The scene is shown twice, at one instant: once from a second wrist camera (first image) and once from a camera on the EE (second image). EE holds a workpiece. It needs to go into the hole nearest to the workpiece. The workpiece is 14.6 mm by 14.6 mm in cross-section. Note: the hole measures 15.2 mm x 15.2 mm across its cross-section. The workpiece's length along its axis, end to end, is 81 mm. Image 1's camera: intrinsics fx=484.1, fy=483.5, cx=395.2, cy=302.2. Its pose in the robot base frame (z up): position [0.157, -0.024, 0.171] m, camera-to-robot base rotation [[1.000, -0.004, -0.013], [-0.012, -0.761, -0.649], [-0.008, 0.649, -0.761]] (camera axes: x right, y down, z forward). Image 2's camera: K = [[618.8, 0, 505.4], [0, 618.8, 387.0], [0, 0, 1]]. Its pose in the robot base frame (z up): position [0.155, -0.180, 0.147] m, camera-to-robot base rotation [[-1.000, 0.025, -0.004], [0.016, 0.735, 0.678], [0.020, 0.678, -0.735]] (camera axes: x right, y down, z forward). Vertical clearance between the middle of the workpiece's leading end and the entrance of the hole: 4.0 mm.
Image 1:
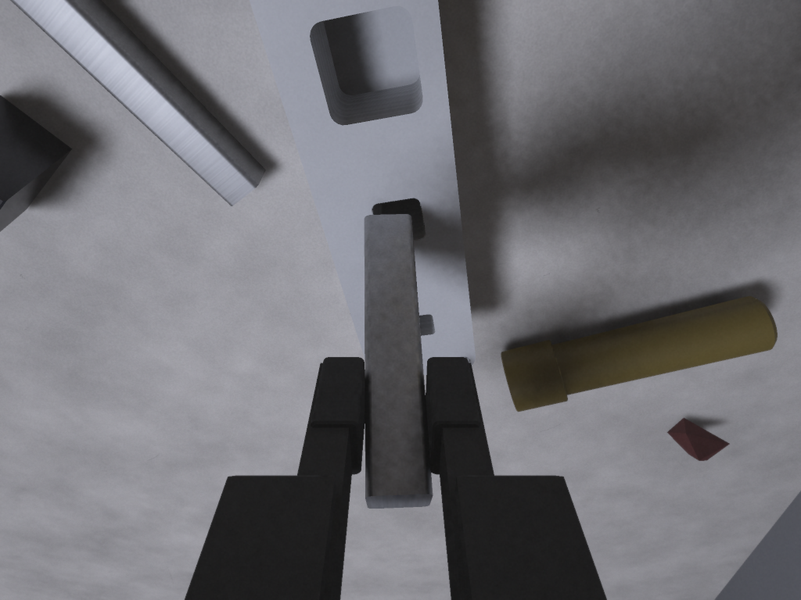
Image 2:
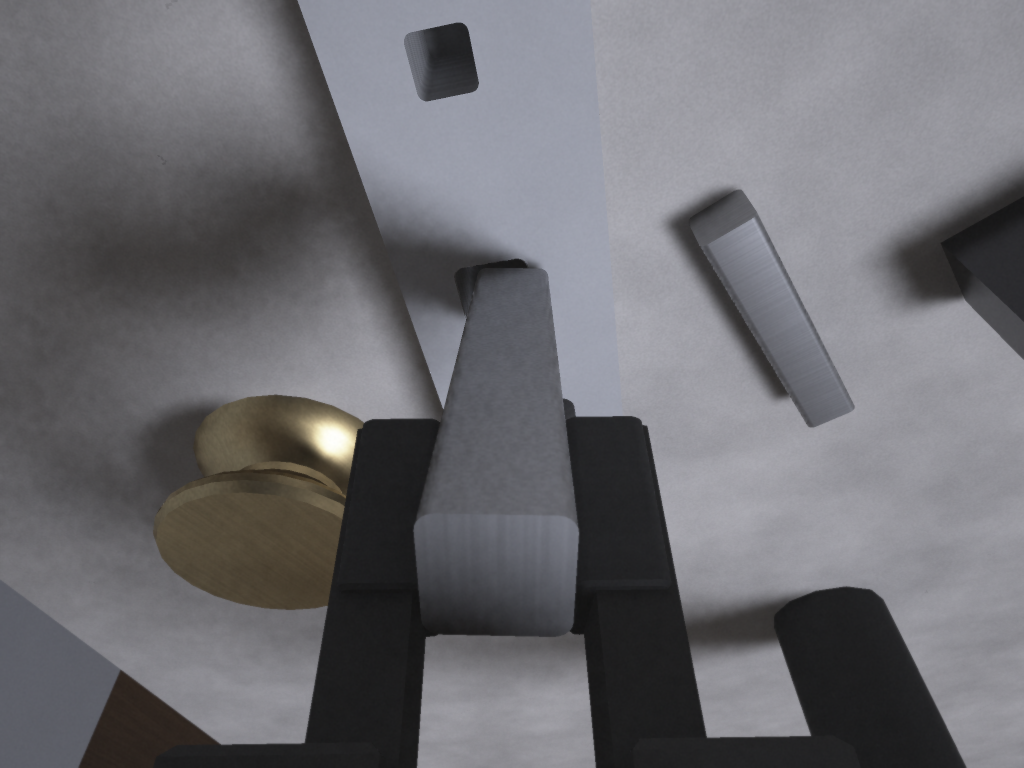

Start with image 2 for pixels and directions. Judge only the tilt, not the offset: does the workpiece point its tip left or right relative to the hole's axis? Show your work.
Tip at (512, 302)
50 mm back along its center line: (505, 418)
If it were straight, that would be at (521, 495)
The difference has a component of 14.0 px left
At about 6.98 px/mm, that's 14.0 / 6.98 = 2.0 mm
Its tail end leans asin(2.0 / 50) = 2° that way, so its tip points right
So: Right
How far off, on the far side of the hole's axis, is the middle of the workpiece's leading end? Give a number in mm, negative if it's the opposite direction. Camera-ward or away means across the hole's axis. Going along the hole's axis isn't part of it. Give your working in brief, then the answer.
Image 2: tip at (512, 302), hole at (496, 294)
Image 1: tip at (388, 230), hole at (399, 222)
Let g be the gap along the axis, d the offset away from image 2's camera, and s the offset to the right in image 2
s ≈ 3.5 mm
In image 2 it looks 1.7 mm out along the axis: 0.56 g + 0.83 d - 0.02 s = 1.7
In image 1 it looks 2.6 mm out along the axis: 0.52 g - 0.86 d + 0.02 s = 2.6
Solving: g = 4.0 mm, d = -0.5 mm
So: -0.5
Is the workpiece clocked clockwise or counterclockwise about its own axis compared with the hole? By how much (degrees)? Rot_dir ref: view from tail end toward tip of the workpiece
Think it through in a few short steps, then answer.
Across its tip, its midline runs from (477, 302) to (547, 302)
Matched to the hole, that would run from (478, 308) to (547, 296)
So it's rolled about 10° clockwise
So: 10 deg clockwise
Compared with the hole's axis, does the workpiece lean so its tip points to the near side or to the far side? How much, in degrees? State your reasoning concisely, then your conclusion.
If it were straight, the workpiece would be seen about 35° from end-on
It's seen about 18° from end-on
Its tail end leans 35 - 18 = 17° to the near side, so its tip points to the far side
So: 17 deg to the far side
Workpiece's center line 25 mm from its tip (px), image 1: (390, 296)
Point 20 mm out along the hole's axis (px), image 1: (399, 258)
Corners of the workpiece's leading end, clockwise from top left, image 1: (363, 215), (412, 213), (410, 244), (366, 246)
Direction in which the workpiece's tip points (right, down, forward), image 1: [-0.04, -0.84, 0.54]
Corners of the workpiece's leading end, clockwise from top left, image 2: (476, 268), (548, 268), (546, 335), (478, 334)
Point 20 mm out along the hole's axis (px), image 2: (496, 353)
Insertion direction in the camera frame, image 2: [-0.02, -0.68, 0.73]
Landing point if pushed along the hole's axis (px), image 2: (512, 291)
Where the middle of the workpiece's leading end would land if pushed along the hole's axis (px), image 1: (388, 223)
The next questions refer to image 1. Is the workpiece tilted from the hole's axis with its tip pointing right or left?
Left
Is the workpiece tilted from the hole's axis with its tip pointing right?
No
